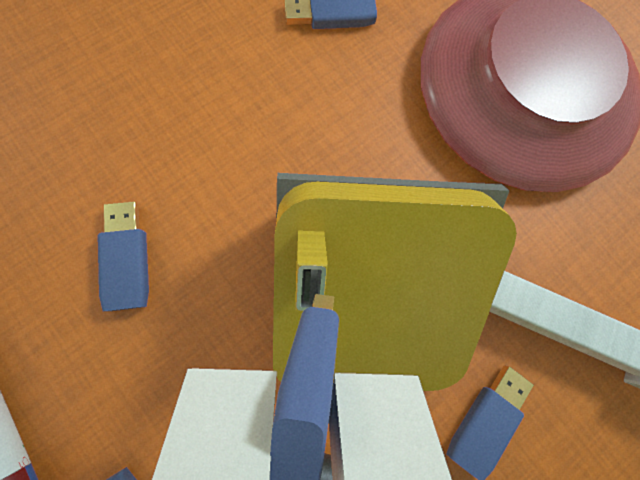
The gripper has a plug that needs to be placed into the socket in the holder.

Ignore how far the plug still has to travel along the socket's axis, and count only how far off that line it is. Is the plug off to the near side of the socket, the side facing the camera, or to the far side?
far

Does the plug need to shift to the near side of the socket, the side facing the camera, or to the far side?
near

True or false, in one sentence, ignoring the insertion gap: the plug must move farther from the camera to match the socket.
False, it must not move farther from the camera.

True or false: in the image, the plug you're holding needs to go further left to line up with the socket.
True

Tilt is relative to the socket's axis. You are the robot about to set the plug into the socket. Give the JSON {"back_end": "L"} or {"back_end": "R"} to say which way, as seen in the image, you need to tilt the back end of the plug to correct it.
{"back_end": "R"}

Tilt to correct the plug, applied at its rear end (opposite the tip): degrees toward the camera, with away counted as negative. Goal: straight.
-15°

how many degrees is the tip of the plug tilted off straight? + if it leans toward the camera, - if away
-15°
